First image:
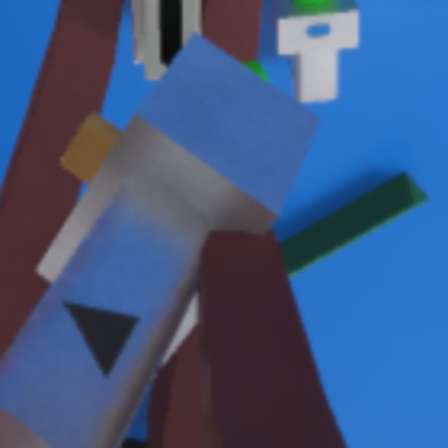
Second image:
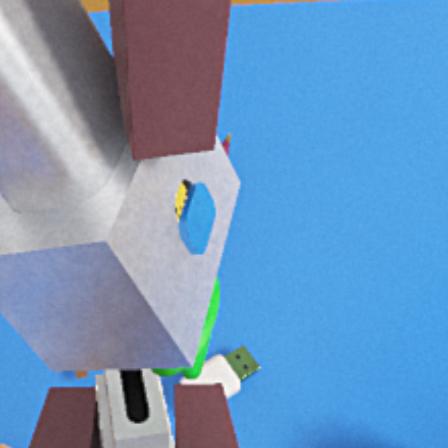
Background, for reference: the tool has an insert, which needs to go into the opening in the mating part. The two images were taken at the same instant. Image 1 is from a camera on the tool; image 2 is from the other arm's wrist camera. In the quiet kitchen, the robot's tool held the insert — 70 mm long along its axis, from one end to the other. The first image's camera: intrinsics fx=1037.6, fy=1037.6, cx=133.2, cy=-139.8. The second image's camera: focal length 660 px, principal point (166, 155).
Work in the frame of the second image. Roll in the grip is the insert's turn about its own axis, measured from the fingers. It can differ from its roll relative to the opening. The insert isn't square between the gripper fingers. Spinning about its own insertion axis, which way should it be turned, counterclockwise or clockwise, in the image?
counterclockwise
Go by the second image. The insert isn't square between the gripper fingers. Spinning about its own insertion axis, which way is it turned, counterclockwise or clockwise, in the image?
clockwise
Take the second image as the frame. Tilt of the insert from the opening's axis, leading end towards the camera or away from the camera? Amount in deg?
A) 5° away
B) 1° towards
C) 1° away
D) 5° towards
A
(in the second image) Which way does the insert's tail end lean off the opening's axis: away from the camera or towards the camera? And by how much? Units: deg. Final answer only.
Towards, 5°
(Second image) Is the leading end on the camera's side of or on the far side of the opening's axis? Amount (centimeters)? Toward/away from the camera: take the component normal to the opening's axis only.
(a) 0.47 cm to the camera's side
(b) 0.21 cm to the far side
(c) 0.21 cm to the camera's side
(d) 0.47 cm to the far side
c
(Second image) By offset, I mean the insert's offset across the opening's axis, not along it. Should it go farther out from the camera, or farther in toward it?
Farther out from the camera, 2.1 mm.
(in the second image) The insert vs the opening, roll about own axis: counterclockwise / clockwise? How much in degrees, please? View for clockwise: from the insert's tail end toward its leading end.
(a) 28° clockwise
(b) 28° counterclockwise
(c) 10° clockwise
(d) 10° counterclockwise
a
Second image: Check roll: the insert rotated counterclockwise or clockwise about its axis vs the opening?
Clockwise
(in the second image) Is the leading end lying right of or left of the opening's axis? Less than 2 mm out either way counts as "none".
Right
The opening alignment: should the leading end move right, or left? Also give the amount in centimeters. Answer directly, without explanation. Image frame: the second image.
Left, 1.00 cm
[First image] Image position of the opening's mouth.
(170, 29)
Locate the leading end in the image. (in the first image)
(240, 90)
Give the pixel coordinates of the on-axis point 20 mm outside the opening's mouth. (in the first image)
(181, 101)
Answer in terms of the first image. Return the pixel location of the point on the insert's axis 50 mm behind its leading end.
(98, 329)
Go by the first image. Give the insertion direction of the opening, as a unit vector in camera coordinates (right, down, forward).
[-0.04, -0.34, 0.94]
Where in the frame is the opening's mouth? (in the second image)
(133, 387)
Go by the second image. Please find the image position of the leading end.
(201, 343)
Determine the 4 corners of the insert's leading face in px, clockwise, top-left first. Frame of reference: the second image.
(202, 311), (216, 310), (200, 379), (184, 379)
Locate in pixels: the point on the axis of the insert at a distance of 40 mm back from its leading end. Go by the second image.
(60, 128)
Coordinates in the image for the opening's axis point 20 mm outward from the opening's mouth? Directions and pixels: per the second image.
(130, 288)
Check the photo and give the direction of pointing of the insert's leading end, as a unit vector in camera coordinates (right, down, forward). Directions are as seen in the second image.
[0.42, 0.75, 0.52]
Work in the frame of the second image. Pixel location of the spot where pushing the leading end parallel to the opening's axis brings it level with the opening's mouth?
(198, 399)
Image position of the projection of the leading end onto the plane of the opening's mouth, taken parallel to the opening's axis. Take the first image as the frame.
(230, 49)
